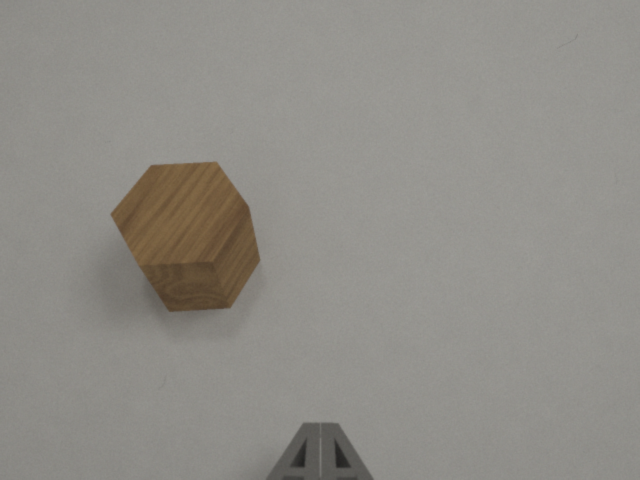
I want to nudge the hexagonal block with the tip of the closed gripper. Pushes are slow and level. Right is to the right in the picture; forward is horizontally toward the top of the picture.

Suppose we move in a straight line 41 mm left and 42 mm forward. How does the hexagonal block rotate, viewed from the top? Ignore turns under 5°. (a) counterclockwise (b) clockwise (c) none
b
